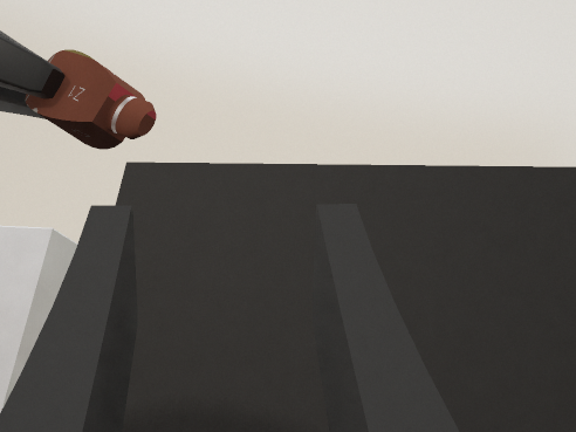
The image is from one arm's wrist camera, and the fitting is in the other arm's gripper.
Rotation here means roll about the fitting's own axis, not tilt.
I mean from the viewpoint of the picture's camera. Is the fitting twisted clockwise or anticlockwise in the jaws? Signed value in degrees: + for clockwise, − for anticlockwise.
+6
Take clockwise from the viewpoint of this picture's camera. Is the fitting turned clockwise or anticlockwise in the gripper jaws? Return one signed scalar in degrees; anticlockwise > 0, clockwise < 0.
-6
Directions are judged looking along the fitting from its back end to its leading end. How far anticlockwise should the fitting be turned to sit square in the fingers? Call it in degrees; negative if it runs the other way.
-6
